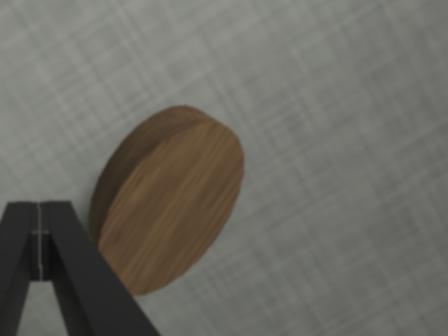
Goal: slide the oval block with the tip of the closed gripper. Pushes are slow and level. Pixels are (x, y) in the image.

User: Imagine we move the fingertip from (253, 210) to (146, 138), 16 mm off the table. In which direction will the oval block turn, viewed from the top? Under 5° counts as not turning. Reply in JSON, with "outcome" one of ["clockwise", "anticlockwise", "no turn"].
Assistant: {"outcome": "anticlockwise"}
